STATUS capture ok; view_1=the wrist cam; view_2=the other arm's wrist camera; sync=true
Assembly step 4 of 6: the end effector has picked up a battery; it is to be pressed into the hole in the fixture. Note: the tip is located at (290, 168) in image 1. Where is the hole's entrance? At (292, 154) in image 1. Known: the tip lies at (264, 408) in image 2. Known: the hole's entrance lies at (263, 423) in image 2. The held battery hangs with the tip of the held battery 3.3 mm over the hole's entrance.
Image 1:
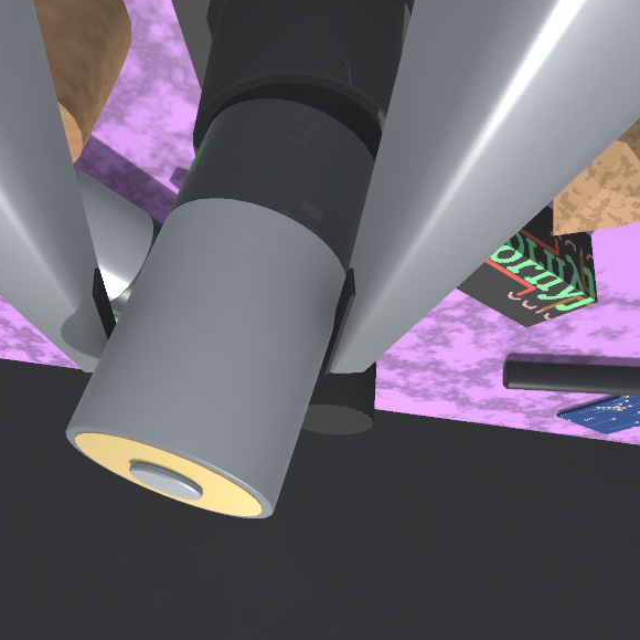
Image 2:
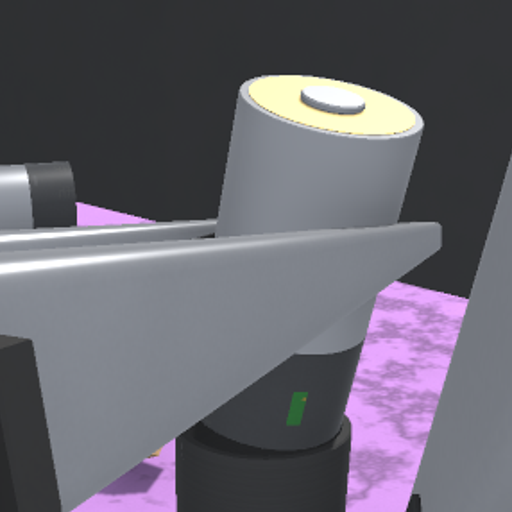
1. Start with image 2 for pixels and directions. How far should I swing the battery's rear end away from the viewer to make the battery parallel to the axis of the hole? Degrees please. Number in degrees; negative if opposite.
7

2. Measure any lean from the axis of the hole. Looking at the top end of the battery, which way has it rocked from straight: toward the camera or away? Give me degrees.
Toward the camera, 7°

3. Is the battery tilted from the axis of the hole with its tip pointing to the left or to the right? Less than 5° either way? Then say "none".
Left

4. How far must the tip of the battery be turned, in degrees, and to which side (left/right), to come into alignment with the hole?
9 degrees, right

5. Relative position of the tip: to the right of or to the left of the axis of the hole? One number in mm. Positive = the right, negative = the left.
0.2

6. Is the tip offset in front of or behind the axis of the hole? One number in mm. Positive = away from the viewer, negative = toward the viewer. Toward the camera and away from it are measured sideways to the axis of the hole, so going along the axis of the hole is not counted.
0.0
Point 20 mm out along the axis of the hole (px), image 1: (281, 244)
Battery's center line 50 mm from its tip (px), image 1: (193, 411)
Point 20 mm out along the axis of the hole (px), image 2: (266, 330)
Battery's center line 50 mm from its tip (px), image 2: (317, 167)
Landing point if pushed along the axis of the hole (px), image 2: (264, 423)
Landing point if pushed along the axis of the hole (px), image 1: (292, 154)

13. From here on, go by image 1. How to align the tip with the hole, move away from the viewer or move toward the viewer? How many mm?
Toward, 0.1 mm

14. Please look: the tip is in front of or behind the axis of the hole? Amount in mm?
Behind, 0.1 mm
